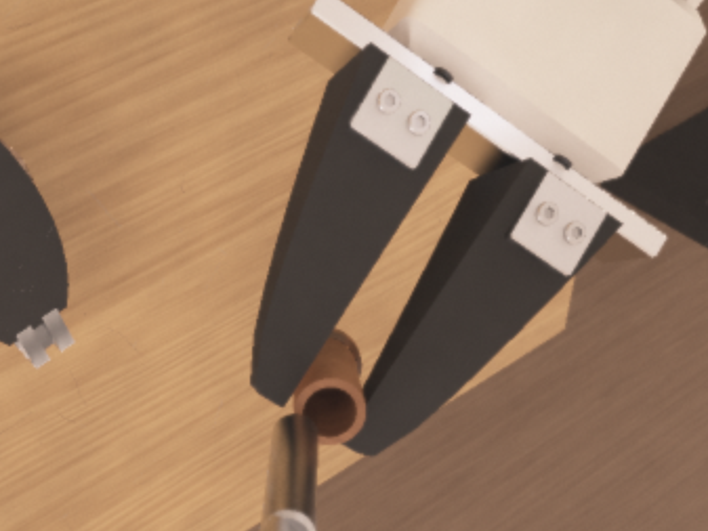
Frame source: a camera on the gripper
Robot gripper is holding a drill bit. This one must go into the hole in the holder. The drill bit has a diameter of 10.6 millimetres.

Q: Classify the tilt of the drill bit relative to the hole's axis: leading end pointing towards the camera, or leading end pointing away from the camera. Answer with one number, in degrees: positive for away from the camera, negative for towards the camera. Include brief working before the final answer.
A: Leading end at (295, 433)
30 mm back along its center line: (290, 492)
If it were straight, that would be at (299, 492)
The difference has a component of 1.6 px towards the camera
At about 4.4 px/mm, that's 1.6 / 4.4 = 0.4 mm
Its tail end leans asin(0.4 / 30) = 1° that way, so its leading end points away from the camera
Final answer: 1
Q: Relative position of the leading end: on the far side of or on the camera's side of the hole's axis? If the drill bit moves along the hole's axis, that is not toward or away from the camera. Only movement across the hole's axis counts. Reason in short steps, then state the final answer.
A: Leading end at (295, 433), hole at (329, 412)
Gap along the axis ≈ 1.5 mm
Pushed straight in, it lands at (295, 430)
Its miss has a component of 14.6 px away from the camera
Scale that way ≈ 4.03 px/mm
Offset = 14.6 / 4.03 = 3.6 mm
Final answer: Far side
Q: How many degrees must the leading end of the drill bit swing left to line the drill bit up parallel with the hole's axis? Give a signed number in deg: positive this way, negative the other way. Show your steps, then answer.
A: Leading end at (295, 433)
30 mm back along its center line: (290, 492)
If it were straight, that would be at (299, 492)
The difference has a component of 8.2 px left
At about 4.94 px/mm, that's 8.2 / 4.94 = 1.7 mm
Its tail end leans asin(1.7 / 30) = 3° that way, so its leading end points right
Final answer: 3
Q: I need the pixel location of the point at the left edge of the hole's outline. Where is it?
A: (302, 415)
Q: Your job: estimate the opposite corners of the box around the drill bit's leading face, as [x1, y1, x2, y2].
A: [277, 416, 313, 450]
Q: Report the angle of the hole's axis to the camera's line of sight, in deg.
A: 23 degrees
